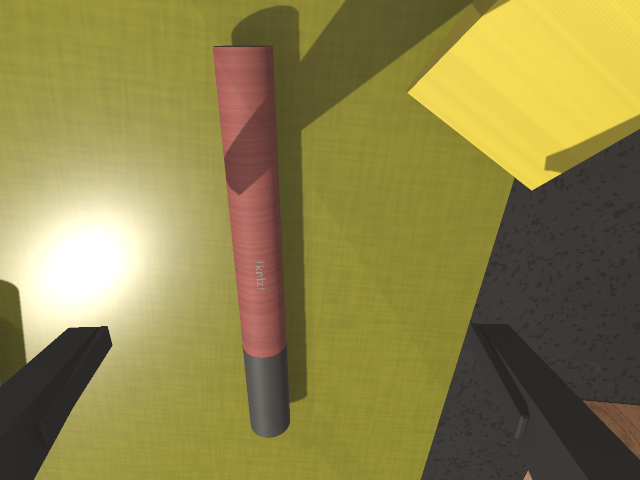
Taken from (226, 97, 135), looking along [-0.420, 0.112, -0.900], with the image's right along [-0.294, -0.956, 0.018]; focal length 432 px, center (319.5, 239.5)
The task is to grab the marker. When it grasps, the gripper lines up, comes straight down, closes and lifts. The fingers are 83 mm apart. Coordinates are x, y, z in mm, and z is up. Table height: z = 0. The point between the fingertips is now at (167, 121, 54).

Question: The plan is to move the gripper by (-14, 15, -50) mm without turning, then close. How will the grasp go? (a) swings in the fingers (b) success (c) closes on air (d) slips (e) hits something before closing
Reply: b

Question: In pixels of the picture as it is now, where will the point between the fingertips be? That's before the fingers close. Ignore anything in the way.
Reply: (270, 286)
